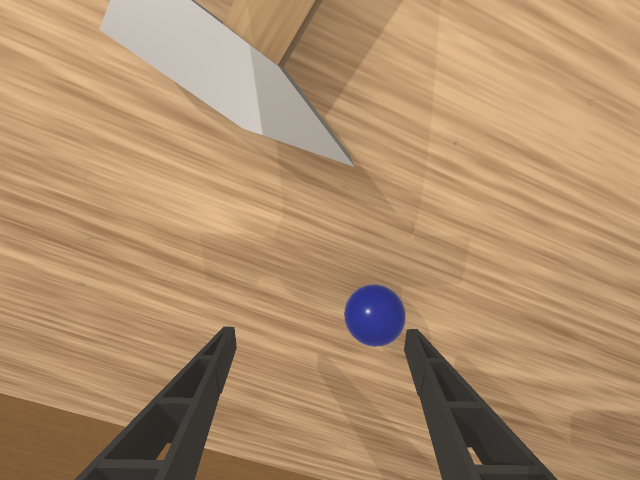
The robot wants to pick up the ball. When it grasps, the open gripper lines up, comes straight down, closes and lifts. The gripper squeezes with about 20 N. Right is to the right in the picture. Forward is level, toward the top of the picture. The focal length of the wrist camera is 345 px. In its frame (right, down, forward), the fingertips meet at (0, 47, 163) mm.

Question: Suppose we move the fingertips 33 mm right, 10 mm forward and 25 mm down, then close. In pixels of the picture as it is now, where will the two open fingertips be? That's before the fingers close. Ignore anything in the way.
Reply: (308, 292) and (460, 293)

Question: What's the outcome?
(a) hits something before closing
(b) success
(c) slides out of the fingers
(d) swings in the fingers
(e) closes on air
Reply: c

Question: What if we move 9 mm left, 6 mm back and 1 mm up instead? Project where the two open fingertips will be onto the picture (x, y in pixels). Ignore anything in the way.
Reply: (216, 349) and (384, 352)

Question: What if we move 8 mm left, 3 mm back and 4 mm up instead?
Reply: (218, 348) and (389, 350)

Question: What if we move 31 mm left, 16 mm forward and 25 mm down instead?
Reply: (183, 281) and (337, 283)

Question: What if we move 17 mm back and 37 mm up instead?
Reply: (218, 433) and (420, 435)

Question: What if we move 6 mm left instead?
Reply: (222, 337) and (391, 339)

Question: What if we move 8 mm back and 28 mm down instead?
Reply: (249, 315) and (392, 317)

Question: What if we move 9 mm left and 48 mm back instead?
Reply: (227, 410) and (377, 412)
